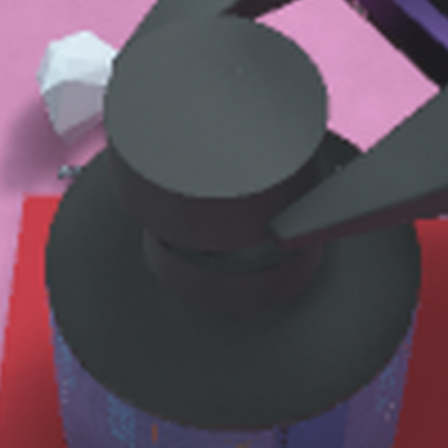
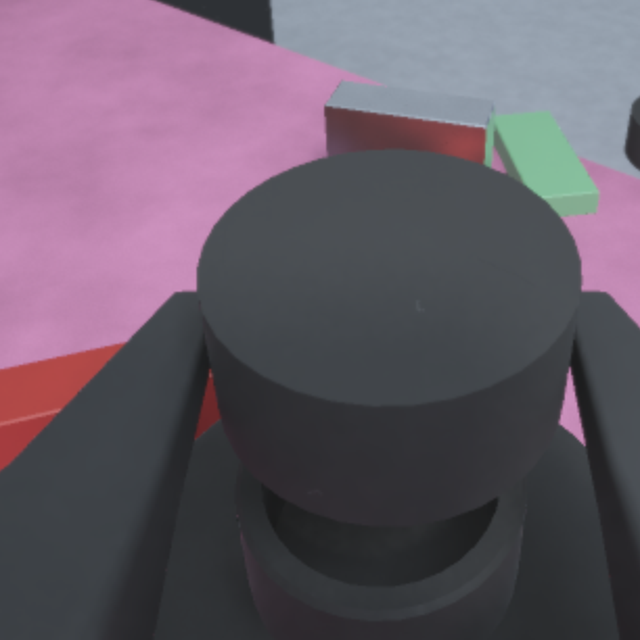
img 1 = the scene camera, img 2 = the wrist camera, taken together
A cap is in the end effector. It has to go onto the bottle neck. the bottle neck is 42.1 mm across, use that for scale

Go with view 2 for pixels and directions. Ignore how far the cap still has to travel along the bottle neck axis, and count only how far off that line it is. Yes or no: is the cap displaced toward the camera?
No
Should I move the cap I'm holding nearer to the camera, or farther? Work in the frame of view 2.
I should move it nearer.
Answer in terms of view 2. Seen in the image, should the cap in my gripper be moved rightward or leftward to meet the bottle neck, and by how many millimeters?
Leftward, 1.6 mm
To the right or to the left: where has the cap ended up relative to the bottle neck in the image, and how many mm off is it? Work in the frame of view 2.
To the right, 1.6 mm
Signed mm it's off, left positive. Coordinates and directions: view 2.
-1.6 mm
